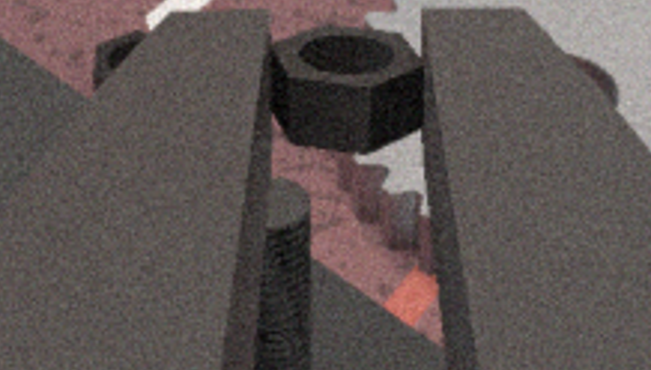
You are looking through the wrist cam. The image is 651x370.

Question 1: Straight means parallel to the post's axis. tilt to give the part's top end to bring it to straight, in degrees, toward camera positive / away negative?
+13.7°

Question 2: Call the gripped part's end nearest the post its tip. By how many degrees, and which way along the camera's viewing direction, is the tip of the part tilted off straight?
13.7° toward the camera

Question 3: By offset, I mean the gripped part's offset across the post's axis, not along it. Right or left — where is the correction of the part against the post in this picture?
Left

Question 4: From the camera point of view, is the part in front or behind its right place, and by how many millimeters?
In front, 4.8 mm
